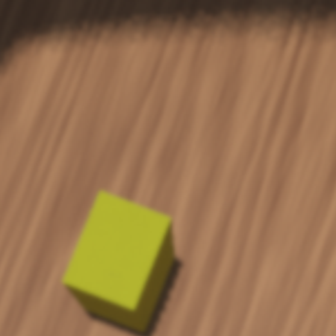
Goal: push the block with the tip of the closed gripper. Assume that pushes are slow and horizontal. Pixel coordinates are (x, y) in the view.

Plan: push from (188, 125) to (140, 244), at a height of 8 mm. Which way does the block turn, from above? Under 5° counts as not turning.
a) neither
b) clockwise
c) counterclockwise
a

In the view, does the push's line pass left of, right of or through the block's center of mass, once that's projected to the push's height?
Through it

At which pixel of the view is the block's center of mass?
(123, 267)

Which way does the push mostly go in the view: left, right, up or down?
down
